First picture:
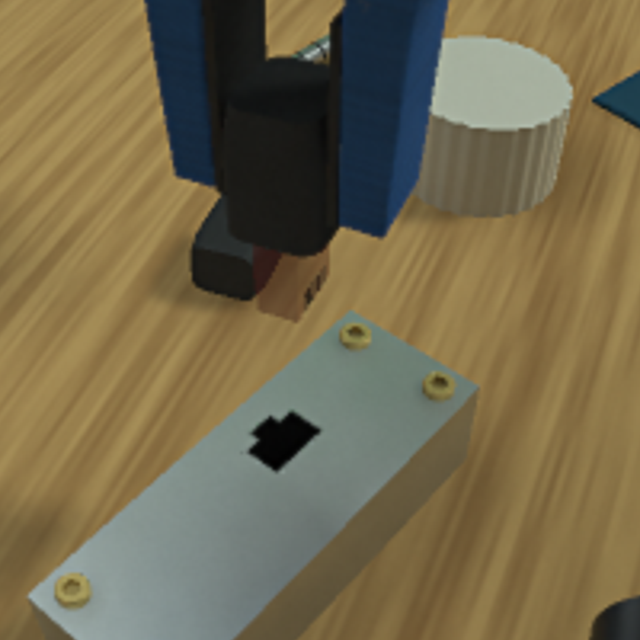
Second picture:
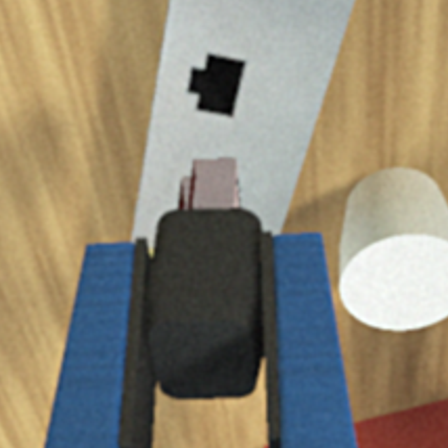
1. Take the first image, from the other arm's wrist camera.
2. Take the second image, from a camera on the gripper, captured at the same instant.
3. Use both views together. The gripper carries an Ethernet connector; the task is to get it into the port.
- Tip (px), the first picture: [294, 293]
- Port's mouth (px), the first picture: [284, 441]
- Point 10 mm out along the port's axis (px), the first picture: [283, 404]
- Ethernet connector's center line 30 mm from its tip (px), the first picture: [291, 128]
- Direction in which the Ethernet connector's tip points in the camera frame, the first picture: [-0.04, 0.65, 0.76]
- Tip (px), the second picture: [218, 188]
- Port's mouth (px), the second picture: [220, 86]
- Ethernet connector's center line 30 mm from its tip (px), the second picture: [206, 326]
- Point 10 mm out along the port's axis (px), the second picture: [218, 117]
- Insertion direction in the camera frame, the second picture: [-0.03, -0.75, 0.66]
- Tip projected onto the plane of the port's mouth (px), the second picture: [223, 71]
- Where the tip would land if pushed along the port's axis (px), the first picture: [295, 430]
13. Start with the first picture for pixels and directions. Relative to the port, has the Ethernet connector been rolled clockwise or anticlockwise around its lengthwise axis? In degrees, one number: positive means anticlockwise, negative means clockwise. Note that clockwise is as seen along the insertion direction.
16
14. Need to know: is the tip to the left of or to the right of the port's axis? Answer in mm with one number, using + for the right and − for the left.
2
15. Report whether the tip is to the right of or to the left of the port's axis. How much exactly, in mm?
Right, 2 mm
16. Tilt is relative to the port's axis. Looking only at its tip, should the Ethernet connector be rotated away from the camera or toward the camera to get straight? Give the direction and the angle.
Away from the camera, 2°
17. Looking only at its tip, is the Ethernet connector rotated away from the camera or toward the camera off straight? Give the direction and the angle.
Toward the camera, 2°
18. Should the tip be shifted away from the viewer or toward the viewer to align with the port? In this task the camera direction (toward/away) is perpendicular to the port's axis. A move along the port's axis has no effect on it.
Toward
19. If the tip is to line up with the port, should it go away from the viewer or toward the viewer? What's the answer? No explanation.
Toward
